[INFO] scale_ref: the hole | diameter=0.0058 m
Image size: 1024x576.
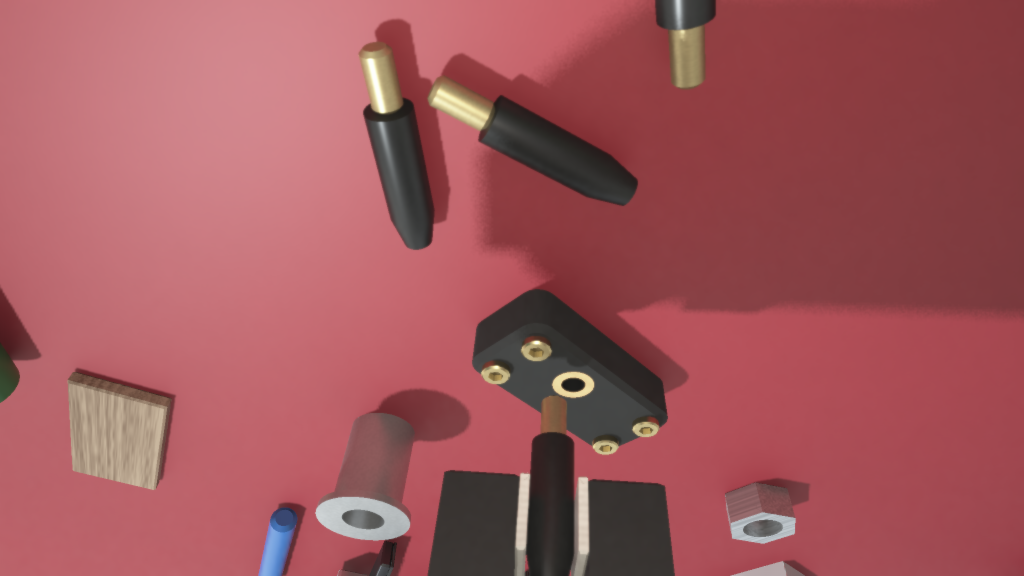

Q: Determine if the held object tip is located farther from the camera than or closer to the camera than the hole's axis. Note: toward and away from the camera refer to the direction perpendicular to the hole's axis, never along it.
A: closer

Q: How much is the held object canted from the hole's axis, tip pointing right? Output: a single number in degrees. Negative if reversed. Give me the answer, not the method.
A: 1

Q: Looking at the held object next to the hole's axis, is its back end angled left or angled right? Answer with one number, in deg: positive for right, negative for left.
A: -1

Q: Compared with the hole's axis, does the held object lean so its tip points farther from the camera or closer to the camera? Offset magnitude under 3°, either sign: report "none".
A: none

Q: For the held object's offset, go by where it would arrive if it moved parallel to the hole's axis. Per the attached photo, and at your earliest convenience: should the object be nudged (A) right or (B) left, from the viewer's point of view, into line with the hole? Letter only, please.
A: A

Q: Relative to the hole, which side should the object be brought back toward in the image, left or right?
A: Right

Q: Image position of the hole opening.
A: (573, 384)

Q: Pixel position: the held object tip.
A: (554, 400)

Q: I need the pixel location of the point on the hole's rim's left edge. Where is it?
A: (561, 384)

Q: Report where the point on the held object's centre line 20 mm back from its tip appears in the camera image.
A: (551, 483)

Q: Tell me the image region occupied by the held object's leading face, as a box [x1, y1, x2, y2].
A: [545, 395, 563, 405]

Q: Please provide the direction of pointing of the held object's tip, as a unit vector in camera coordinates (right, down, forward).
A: [0.06, -0.70, 0.71]

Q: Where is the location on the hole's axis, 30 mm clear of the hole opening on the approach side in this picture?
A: (575, 503)

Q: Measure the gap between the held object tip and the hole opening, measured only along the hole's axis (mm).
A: 9.0

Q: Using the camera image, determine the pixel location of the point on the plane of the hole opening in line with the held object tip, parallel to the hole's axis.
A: (554, 368)
